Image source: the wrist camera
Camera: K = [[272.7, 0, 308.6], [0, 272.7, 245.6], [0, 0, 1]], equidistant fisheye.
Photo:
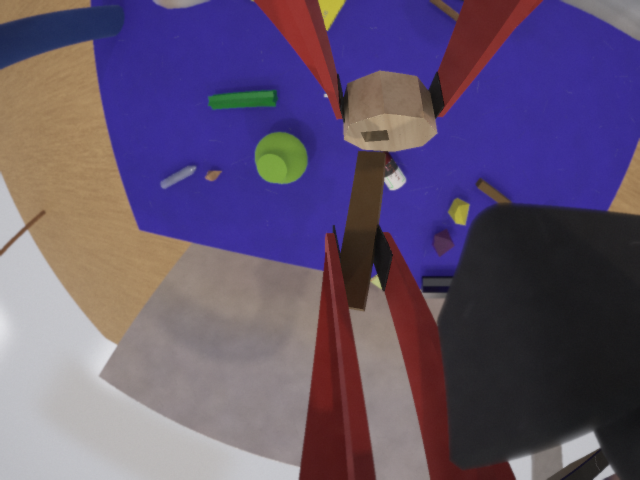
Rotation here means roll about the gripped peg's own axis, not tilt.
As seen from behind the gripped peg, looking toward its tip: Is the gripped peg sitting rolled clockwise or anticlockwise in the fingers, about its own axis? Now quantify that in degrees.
16° anticlockwise
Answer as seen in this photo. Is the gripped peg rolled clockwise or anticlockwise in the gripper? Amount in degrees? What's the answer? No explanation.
16° anticlockwise
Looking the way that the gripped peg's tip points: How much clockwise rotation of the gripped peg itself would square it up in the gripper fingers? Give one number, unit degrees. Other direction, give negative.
16
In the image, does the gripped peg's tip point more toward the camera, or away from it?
away
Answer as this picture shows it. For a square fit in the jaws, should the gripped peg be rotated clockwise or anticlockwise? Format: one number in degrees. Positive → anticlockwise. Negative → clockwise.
-16
